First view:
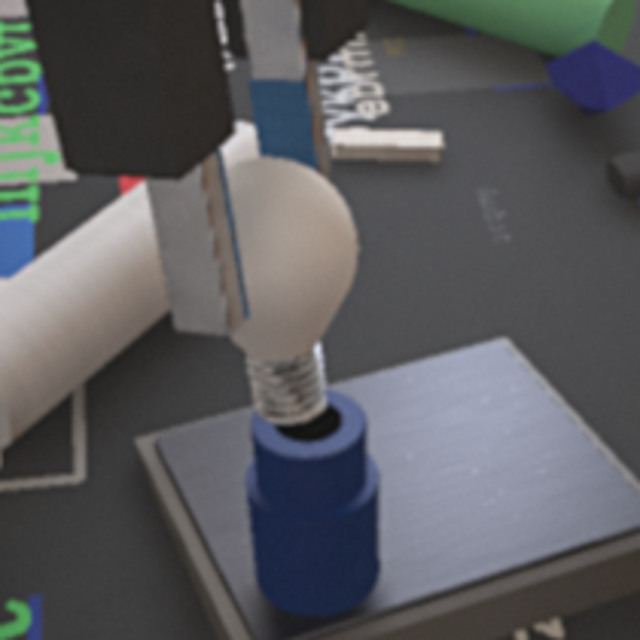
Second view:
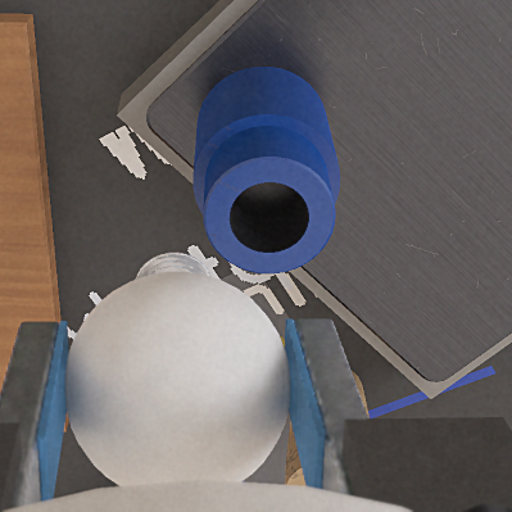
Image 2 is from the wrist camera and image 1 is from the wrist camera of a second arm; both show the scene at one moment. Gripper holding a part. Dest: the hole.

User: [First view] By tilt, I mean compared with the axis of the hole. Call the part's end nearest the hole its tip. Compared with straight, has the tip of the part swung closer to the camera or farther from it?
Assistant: closer

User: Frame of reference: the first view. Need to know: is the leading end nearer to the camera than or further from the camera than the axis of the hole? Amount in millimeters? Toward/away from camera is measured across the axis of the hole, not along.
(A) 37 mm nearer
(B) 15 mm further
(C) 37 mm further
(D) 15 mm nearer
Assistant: D

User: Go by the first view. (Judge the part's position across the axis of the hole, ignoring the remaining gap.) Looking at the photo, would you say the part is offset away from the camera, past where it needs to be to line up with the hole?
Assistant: No

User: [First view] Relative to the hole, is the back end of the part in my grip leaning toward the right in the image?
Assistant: No

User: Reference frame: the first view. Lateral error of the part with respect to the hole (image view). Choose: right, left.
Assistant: Left

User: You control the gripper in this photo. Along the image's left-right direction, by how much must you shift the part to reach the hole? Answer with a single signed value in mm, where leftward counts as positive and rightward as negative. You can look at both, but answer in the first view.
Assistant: -3 mm
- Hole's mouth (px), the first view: [308, 421]
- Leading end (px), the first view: [291, 406]
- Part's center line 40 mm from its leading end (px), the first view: [255, 172]
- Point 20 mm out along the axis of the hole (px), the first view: [302, 327]
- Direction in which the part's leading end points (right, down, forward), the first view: [0.11, 0.81, 0.58]
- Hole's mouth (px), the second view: [269, 218]
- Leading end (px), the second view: [173, 287]
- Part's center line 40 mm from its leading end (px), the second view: [179, 442]
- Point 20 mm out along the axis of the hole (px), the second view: [274, 284]
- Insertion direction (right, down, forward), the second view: [0.05, -0.45, 0.89]
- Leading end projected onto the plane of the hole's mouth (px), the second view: [178, 239]
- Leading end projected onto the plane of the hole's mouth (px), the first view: [296, 474]
